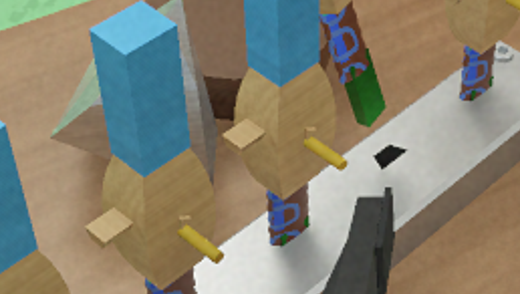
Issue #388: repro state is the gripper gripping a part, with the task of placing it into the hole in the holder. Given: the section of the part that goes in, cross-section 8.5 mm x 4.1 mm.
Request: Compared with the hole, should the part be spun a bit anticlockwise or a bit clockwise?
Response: clockwise
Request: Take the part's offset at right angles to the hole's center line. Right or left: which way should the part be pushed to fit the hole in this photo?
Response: It should be pushed to the right.
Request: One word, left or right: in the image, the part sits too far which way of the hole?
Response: left
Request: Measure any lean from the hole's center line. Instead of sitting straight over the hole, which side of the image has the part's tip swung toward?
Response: Right
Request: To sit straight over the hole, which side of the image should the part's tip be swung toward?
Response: Left
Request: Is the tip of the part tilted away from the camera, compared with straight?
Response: No
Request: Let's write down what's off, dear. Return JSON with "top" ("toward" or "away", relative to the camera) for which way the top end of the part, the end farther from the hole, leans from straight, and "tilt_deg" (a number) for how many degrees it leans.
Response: {"top": "away", "tilt_deg": 13}
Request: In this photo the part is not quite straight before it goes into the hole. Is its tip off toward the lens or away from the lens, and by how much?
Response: Toward the lens, 13°
